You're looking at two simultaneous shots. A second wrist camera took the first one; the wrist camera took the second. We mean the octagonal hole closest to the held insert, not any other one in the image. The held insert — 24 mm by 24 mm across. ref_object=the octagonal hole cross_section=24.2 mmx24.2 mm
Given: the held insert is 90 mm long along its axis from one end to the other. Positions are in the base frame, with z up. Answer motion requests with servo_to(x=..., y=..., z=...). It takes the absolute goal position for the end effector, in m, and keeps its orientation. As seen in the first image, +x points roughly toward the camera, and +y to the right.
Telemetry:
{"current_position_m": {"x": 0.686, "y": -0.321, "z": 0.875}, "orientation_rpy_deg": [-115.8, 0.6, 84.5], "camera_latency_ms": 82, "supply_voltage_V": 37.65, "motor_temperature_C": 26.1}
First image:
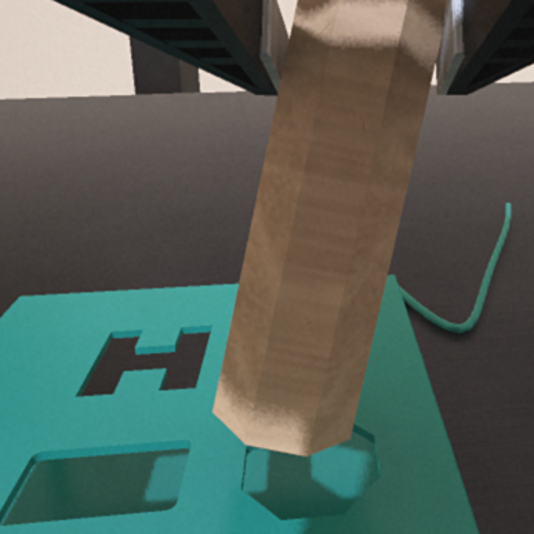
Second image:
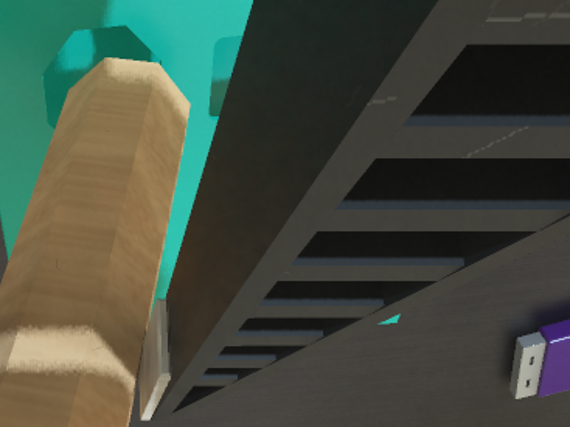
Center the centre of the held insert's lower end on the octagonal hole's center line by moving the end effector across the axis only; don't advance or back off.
servo_to(x=0.688, y=-0.317, z=0.875)
